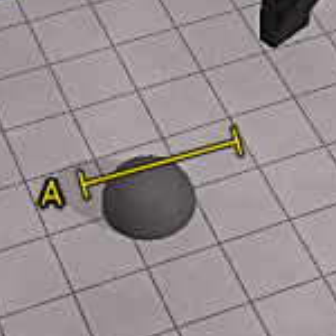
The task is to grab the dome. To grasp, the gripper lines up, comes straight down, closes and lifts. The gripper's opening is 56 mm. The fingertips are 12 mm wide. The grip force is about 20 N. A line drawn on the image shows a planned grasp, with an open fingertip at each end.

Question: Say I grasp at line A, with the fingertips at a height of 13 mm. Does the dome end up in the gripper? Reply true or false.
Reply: false
